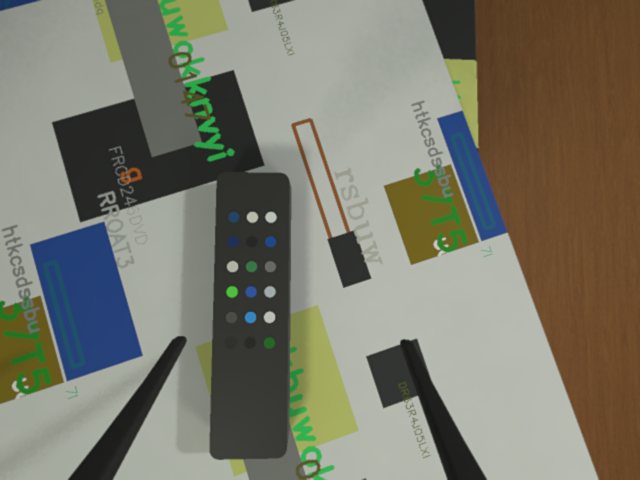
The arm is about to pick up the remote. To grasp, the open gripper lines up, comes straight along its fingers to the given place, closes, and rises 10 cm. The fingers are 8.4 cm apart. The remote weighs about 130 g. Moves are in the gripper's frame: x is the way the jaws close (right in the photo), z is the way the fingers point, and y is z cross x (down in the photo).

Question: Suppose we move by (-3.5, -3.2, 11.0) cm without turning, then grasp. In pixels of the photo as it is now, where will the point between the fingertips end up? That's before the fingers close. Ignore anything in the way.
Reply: (255, 185)

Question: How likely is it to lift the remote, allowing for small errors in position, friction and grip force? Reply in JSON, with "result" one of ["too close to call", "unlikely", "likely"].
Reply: {"result": "likely"}
